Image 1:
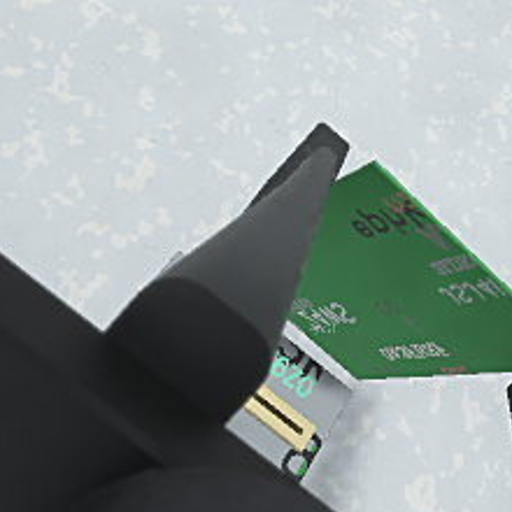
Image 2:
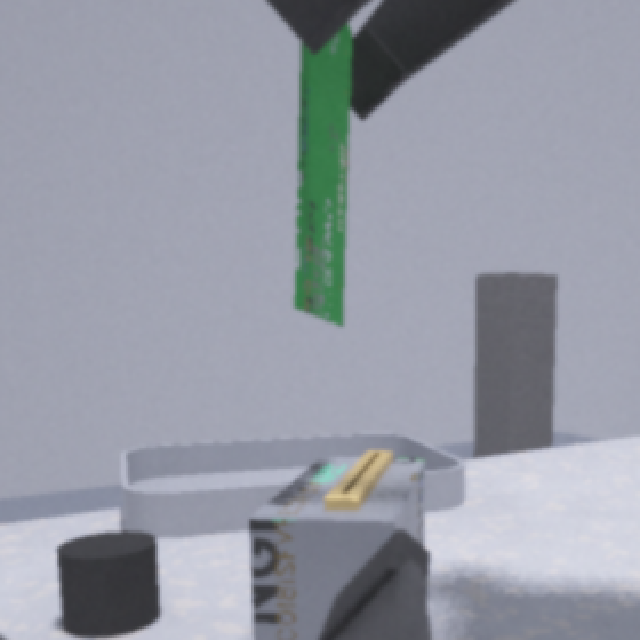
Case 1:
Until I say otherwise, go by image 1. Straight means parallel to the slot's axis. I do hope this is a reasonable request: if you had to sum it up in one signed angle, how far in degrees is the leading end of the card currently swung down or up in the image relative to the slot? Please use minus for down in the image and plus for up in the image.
+5.7°

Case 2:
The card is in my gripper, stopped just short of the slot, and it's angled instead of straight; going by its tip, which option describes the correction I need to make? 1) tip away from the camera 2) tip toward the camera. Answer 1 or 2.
1

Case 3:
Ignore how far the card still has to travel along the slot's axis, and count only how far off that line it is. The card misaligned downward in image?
No

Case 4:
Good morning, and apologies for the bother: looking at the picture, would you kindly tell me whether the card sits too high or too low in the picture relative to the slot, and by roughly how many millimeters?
Too high, by 9.5 mm

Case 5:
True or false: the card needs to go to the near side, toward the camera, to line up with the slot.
True
